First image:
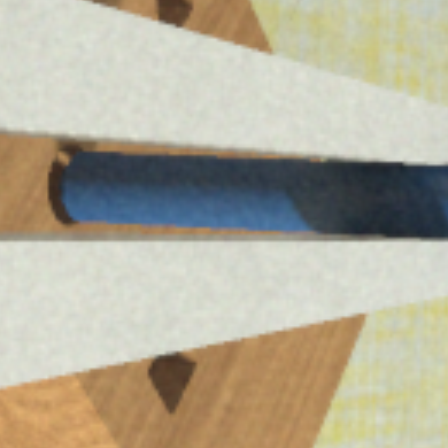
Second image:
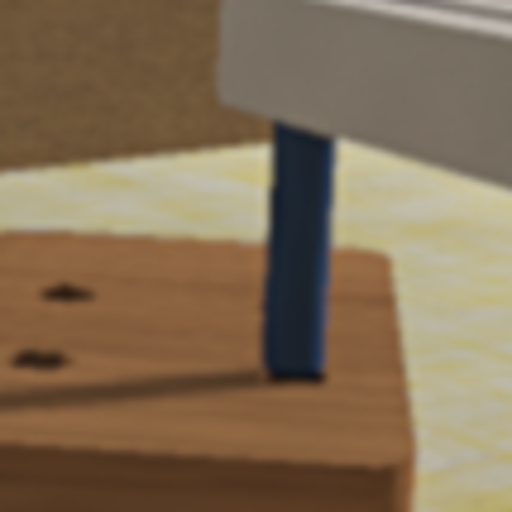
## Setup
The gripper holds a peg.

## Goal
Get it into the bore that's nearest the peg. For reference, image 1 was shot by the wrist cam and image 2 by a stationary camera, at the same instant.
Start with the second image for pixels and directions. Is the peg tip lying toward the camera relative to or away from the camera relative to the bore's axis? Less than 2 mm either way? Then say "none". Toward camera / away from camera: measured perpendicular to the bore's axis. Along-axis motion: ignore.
none
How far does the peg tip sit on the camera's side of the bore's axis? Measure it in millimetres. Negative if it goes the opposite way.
-0.1
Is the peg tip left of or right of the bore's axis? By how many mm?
0.0 mm
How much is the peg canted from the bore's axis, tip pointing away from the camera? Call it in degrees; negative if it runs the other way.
0
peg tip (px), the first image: x=72, y=186
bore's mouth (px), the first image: x=70, y=185
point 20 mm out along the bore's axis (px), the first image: x=271, y=193
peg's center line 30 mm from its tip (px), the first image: x=380, y=199
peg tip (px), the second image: x=291, y=373
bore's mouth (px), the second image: x=291, y=375
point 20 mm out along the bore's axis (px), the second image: x=302, y=174
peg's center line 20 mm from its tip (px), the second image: x=302, y=172
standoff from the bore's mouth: 0.2 mm
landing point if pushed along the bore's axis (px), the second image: x=291, y=375
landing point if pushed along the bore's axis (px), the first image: x=70, y=185
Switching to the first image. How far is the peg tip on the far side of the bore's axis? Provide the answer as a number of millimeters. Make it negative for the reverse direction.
0.1
